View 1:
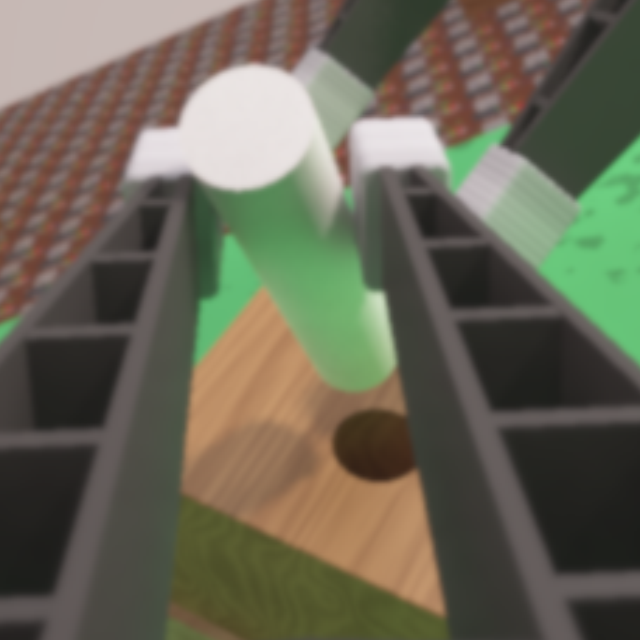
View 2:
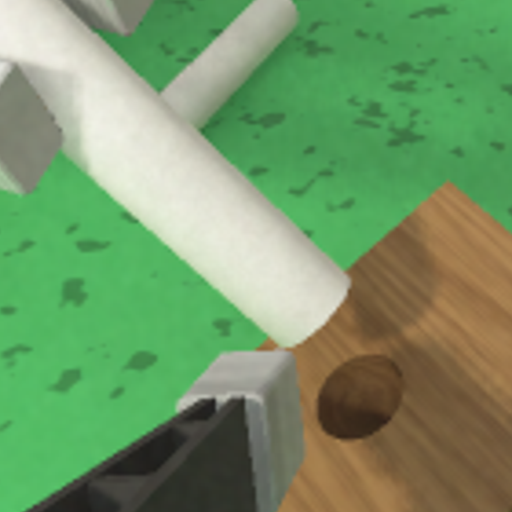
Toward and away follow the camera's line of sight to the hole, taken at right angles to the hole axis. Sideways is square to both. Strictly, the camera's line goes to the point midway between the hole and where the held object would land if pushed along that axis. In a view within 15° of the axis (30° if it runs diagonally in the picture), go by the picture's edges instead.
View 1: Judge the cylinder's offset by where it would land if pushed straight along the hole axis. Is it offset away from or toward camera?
Away
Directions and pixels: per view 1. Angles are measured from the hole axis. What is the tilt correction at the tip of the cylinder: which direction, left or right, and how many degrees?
Left, 8°
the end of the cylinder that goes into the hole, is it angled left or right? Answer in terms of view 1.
right
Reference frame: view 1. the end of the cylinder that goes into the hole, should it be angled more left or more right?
left
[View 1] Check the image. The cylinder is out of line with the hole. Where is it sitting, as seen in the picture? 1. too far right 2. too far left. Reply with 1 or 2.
2
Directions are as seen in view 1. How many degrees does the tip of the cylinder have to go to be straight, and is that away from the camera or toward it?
28°, toward the camera
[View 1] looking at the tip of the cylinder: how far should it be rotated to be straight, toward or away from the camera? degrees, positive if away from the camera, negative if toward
-28°
